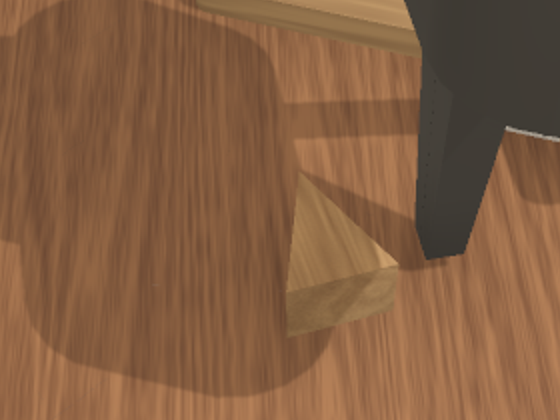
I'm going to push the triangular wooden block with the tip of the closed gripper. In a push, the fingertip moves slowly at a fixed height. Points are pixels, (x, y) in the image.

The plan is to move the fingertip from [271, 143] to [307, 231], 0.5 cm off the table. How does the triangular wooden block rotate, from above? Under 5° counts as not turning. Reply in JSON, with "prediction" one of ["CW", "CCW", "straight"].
{"prediction": "straight"}
